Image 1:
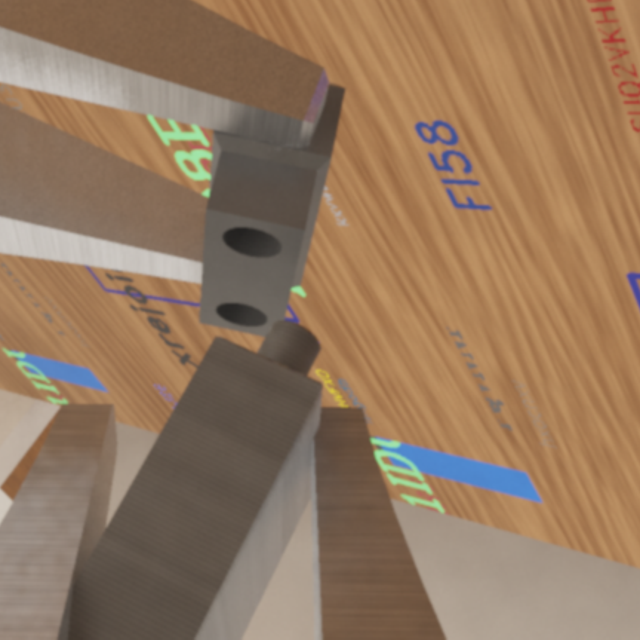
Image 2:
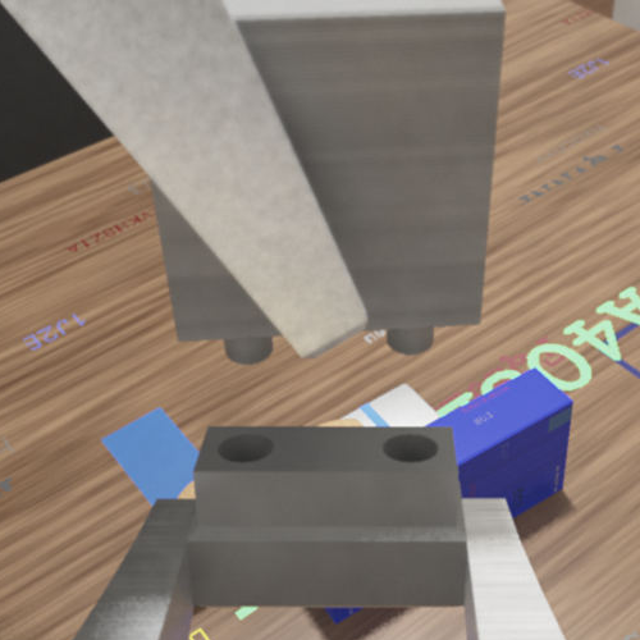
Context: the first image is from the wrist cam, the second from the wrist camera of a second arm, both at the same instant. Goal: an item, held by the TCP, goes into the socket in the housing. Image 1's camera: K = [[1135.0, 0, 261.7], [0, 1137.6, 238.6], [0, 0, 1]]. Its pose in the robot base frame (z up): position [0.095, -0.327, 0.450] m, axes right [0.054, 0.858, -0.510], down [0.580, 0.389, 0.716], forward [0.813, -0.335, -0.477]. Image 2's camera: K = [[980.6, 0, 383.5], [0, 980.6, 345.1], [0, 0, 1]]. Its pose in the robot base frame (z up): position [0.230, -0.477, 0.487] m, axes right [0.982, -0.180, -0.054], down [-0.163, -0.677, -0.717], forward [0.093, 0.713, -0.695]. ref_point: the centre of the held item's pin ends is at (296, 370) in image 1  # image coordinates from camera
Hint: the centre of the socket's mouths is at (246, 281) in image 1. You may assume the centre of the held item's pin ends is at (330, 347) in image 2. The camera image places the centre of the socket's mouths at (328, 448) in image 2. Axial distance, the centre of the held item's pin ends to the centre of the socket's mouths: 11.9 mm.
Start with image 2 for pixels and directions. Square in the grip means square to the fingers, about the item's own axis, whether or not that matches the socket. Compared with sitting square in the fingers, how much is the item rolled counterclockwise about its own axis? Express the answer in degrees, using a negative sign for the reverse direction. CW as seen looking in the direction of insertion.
0.3
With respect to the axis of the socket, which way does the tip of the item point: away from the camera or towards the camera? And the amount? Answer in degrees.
away, 15.3 degrees
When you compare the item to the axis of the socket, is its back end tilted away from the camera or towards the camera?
towards
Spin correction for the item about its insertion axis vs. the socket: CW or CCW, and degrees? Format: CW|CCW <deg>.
CW 5.3
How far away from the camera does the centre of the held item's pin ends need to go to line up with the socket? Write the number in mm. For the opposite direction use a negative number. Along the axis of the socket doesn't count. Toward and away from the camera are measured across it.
-10
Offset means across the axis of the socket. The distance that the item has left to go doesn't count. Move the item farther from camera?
No
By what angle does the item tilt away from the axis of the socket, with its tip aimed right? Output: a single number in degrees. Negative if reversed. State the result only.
0.9
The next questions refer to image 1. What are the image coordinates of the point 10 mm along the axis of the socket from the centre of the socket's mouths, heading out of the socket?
(232, 343)
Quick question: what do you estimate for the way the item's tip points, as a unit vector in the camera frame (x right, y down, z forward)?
[0.45, -0.78, 0.44]
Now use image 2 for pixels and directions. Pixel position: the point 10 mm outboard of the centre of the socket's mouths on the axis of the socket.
(326, 387)
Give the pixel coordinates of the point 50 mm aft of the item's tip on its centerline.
(316, 24)
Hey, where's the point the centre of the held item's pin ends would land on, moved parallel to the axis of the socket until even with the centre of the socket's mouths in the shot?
(331, 416)
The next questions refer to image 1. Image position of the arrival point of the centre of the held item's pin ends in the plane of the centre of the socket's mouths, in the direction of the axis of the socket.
(311, 295)
